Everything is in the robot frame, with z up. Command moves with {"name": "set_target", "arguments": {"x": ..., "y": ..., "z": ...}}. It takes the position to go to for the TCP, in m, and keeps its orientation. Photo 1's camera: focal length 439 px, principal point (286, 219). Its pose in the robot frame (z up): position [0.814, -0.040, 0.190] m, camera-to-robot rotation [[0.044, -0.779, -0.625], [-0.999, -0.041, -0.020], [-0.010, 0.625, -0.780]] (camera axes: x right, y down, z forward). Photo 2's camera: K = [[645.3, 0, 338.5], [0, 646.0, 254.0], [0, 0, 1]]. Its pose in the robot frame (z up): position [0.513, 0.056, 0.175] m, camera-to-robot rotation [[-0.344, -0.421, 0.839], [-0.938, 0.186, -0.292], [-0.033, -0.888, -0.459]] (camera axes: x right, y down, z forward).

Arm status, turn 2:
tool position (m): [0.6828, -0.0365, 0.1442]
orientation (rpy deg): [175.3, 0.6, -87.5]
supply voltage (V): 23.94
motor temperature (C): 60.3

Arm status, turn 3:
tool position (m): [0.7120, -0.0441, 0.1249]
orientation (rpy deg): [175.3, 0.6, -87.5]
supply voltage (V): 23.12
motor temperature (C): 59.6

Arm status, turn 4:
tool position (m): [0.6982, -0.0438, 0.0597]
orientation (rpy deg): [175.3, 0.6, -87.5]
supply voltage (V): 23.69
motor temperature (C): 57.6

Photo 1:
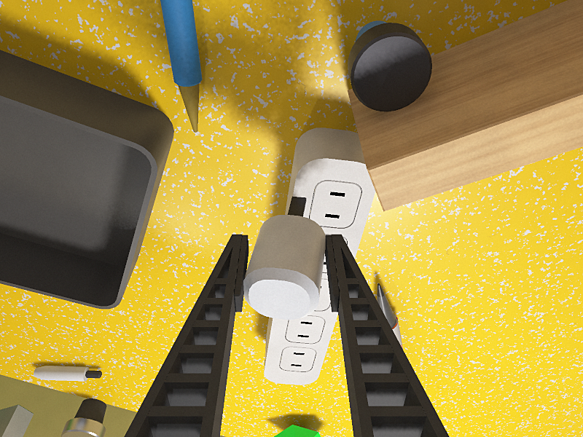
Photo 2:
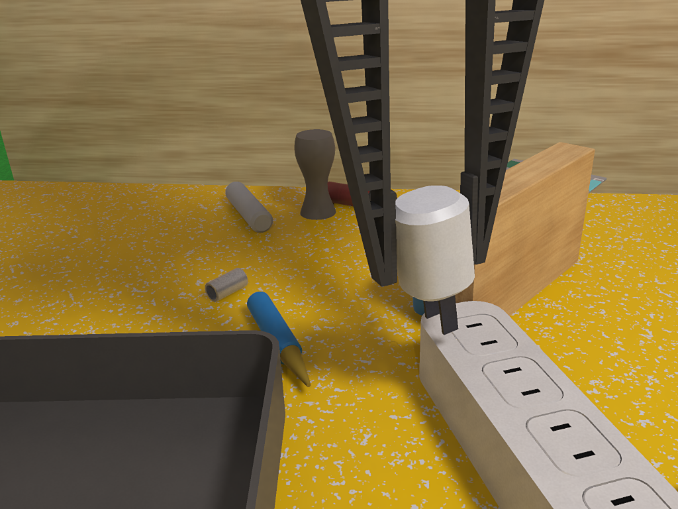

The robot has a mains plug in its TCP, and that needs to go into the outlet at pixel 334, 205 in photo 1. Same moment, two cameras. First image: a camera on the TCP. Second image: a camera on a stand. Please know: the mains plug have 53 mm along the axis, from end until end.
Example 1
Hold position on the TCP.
{"name": "set_target", "arguments": {"x": 0.6982, "y": -0.0438, "z": 0.0597}}
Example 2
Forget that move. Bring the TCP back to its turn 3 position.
{"name": "set_target", "arguments": {"x": 0.7120, "y": -0.0441, "z": 0.1249}}
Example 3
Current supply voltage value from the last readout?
23.69 V
